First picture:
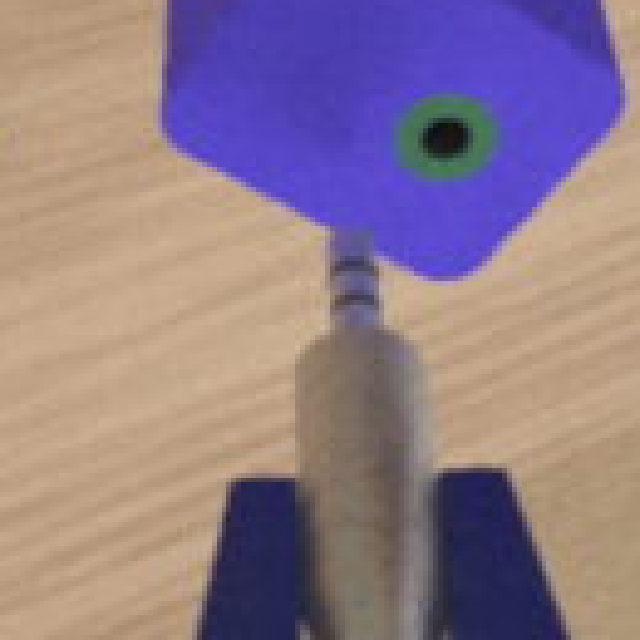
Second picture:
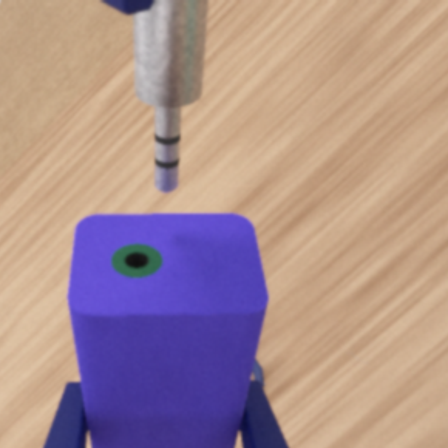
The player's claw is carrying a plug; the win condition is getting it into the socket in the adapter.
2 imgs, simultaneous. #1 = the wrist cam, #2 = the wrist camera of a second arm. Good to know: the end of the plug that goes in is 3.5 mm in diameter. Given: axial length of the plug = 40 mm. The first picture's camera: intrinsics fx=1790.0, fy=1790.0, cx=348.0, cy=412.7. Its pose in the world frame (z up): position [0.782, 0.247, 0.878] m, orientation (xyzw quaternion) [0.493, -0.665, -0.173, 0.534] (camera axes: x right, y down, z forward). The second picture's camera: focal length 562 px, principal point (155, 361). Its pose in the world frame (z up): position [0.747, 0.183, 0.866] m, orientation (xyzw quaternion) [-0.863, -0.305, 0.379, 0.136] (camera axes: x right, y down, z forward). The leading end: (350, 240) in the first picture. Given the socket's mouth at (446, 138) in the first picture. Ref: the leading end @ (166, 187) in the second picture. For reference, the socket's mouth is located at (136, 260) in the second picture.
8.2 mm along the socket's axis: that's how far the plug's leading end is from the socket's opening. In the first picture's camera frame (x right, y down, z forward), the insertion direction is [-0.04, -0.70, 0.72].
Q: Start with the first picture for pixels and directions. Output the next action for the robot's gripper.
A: Shift the plug 7.5 mm right and 1.9 mm toward the camera. Then slide it straight in.

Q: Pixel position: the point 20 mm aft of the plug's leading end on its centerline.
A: (364, 440)

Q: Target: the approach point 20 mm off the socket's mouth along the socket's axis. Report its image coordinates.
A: (471, 318)

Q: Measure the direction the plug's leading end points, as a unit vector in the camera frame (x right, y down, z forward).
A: [-0.04, -0.70, 0.72]

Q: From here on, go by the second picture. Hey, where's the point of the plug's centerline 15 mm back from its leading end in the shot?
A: (168, 83)

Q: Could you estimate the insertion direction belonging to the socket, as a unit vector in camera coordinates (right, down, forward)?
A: [-0.01, 0.63, 0.77]

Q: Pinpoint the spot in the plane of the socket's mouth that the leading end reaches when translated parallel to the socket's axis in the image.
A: (165, 233)

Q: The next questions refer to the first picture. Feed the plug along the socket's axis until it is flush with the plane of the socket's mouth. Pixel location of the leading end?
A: (346, 170)
